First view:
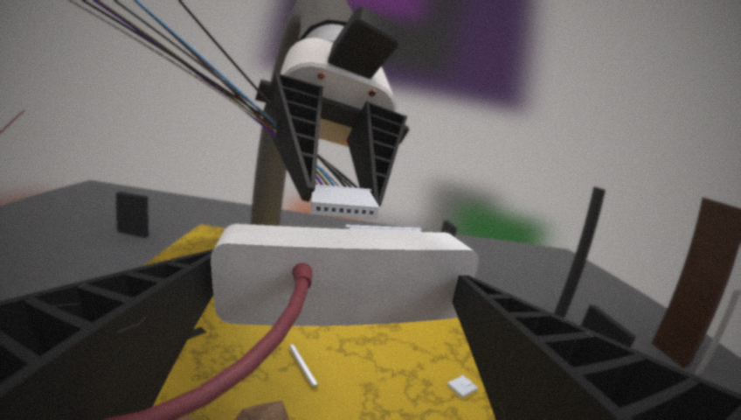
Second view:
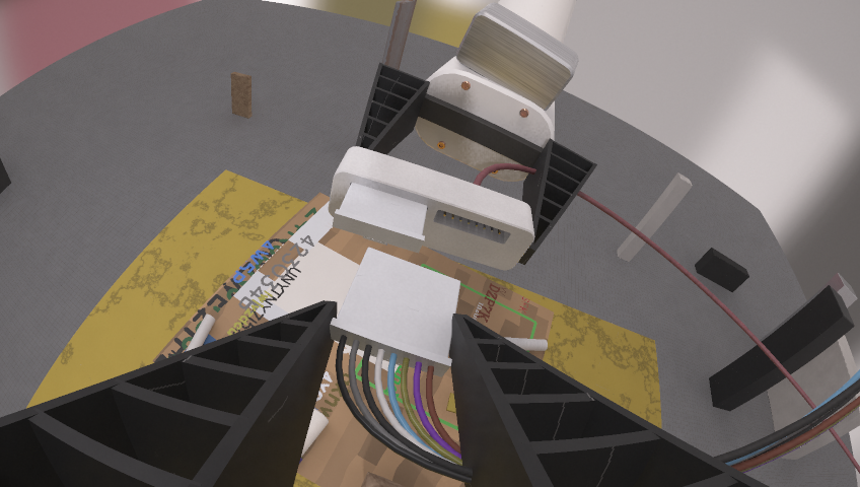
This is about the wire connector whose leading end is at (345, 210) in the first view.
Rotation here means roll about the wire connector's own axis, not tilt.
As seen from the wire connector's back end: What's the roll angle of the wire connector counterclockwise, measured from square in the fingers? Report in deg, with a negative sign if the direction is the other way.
-11.3
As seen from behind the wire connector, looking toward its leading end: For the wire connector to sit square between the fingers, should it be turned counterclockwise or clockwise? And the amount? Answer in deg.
Counterclockwise, 11.3 deg
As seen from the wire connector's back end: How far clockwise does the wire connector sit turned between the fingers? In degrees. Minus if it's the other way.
11.3
